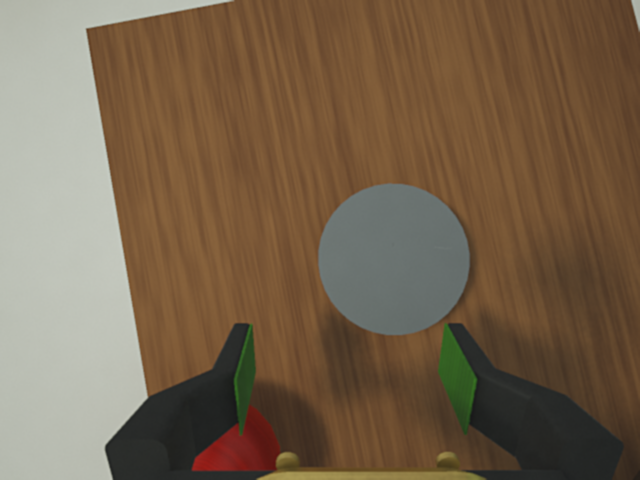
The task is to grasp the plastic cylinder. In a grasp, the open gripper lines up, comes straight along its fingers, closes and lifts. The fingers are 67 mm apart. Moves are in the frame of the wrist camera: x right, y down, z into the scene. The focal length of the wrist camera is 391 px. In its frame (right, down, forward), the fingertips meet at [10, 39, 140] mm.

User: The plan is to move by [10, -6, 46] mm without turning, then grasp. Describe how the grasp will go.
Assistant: A finger hits the plastic cylinder on the way in.
